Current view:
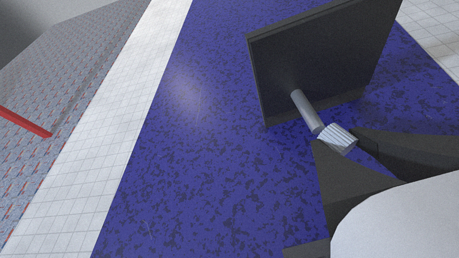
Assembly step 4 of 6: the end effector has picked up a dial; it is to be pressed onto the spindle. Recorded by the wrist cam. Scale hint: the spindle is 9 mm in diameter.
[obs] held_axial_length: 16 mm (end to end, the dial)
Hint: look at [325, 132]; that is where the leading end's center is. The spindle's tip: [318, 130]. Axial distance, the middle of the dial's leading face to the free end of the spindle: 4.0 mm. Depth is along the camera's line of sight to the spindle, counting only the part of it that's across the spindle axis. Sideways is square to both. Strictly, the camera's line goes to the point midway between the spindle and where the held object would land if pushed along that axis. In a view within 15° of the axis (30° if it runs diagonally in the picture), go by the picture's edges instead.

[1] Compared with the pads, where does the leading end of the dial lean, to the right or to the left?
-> Left

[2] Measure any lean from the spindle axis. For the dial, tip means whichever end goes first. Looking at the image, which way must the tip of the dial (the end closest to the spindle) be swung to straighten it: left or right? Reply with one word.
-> right

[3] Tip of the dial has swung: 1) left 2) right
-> 1

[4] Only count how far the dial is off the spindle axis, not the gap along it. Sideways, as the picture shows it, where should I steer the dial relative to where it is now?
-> Further left

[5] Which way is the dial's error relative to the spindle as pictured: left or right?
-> Right

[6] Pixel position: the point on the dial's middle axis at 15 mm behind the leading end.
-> [346, 148]

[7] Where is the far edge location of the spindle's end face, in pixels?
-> [320, 132]

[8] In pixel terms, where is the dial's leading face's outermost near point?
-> [324, 129]

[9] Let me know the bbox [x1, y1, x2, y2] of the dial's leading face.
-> [316, 123, 334, 141]

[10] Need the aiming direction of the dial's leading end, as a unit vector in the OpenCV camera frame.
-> [-0.51, -0.62, 0.60]

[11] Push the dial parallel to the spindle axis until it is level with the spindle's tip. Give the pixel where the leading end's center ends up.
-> [322, 128]

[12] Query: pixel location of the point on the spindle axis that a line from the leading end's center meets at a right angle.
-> [321, 135]

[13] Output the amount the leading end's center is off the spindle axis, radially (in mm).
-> 2.6 mm
